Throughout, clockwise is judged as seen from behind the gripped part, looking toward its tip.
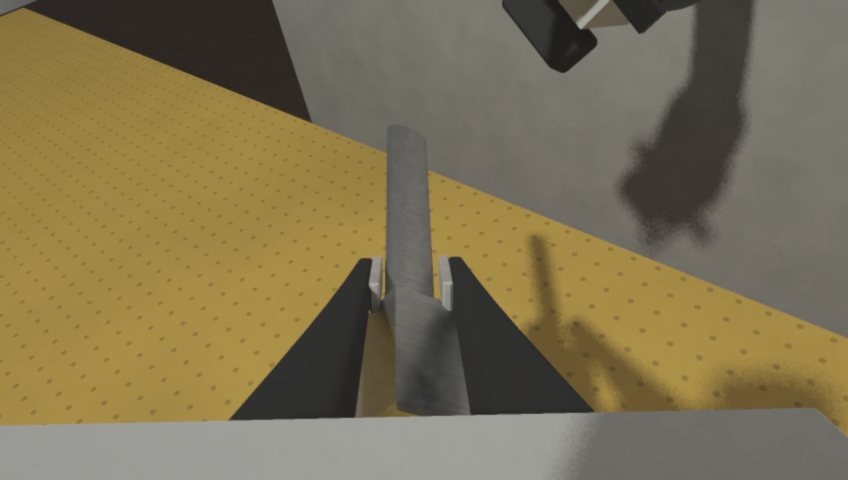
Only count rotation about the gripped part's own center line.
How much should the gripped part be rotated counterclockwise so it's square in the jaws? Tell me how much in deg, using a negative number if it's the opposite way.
32
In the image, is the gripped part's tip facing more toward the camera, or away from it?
away
